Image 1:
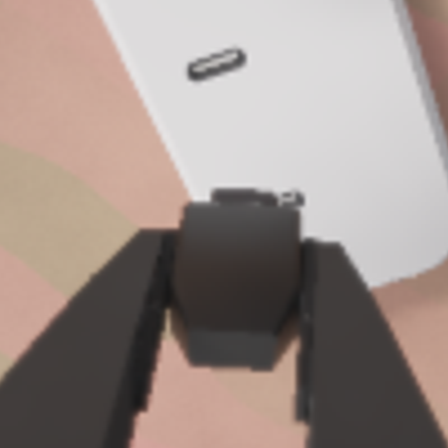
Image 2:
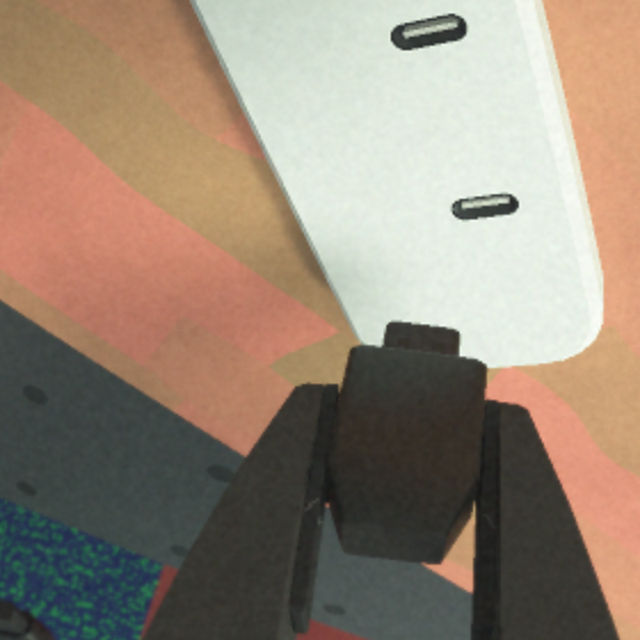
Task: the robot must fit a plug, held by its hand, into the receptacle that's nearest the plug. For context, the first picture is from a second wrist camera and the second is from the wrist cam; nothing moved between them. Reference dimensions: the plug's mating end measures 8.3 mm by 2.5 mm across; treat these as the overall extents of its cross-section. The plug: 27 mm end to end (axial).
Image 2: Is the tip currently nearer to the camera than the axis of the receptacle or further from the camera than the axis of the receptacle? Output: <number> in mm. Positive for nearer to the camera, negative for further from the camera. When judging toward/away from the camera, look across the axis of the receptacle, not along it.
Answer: +3.0
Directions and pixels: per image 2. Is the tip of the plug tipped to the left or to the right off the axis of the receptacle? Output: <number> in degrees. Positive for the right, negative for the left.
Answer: -4
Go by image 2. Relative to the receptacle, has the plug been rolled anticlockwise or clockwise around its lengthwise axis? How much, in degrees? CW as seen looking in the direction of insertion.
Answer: clockwise, 22°
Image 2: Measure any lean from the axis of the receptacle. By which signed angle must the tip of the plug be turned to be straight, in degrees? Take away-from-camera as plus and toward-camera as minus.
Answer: -2°
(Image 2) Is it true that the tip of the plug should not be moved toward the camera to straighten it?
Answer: No
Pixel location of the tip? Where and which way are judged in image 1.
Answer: (243, 195)
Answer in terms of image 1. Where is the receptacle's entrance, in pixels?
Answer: (215, 65)
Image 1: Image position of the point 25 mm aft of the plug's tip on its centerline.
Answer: (232, 334)
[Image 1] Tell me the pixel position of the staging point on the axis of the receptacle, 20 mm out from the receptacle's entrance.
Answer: (215, 136)
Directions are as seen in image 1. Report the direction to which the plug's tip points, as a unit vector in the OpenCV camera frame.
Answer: [0.03, -0.59, 0.81]
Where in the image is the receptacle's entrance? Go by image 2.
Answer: (484, 206)
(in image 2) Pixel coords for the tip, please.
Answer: (423, 331)
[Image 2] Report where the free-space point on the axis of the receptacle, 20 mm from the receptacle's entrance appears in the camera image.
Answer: (463, 303)
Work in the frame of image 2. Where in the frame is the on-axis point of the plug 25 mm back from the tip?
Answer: (396, 521)
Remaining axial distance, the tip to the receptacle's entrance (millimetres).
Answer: 28.8 mm
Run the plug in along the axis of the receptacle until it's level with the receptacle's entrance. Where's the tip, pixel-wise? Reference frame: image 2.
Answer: (461, 183)
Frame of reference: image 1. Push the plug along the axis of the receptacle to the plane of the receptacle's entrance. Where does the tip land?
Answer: (239, 85)
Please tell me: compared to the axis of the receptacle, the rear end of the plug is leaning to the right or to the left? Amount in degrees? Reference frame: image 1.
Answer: left, 4°
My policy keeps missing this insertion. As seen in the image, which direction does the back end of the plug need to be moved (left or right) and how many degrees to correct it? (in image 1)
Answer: Right, 4 degrees
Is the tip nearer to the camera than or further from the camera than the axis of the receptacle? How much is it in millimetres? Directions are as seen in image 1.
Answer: further, 3.4 mm
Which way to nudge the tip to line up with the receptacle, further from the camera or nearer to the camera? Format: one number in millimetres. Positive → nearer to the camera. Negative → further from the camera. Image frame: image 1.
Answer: +3.4
